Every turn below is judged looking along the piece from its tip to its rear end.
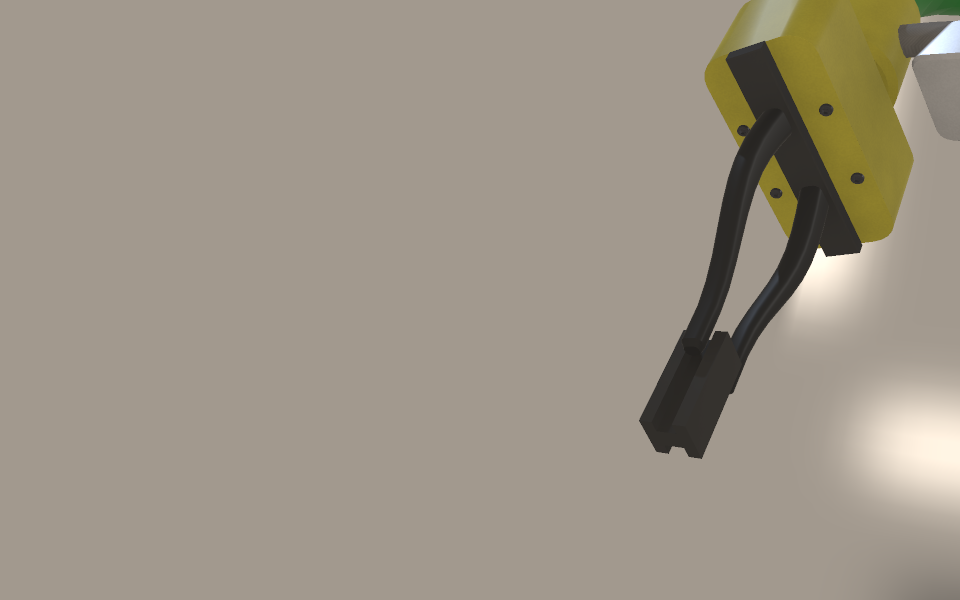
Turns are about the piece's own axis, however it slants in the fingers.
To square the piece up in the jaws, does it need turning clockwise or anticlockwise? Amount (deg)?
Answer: 7.0° anticlockwise
